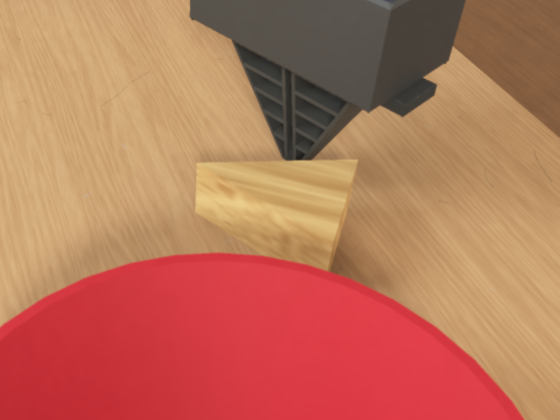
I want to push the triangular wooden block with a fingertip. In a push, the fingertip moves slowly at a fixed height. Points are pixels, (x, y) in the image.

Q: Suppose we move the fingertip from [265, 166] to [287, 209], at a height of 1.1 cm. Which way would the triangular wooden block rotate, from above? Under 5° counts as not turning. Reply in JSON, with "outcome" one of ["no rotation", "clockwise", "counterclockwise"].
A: {"outcome": "no rotation"}
